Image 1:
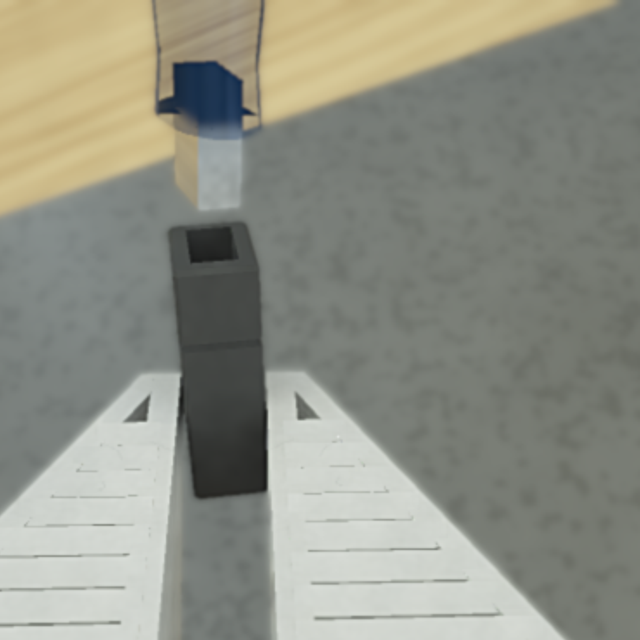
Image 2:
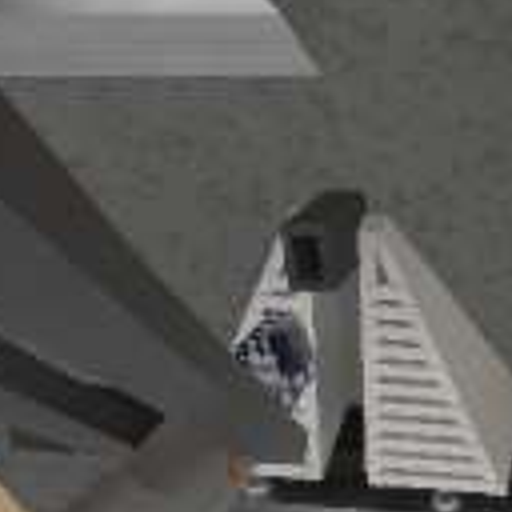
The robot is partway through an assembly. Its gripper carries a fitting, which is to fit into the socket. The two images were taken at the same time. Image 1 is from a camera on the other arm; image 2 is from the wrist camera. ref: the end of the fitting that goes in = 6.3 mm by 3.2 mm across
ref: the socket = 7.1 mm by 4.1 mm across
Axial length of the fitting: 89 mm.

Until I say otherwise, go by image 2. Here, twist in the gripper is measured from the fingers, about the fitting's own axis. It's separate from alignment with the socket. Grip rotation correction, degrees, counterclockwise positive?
-12.6°
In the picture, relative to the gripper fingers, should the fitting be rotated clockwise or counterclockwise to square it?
It should be rotated clockwise.
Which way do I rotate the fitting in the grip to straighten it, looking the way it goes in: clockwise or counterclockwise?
clockwise
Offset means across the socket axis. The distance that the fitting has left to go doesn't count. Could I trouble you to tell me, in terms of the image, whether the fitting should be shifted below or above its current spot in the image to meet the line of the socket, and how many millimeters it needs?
Above, 10.0 mm
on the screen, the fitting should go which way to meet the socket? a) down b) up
b
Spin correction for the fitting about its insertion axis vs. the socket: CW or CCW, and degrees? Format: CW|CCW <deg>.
CW 12.6
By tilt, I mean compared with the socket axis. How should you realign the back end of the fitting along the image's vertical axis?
Tilt it down
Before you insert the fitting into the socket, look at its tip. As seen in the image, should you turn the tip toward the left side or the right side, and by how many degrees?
The right side, 4.0 degrees
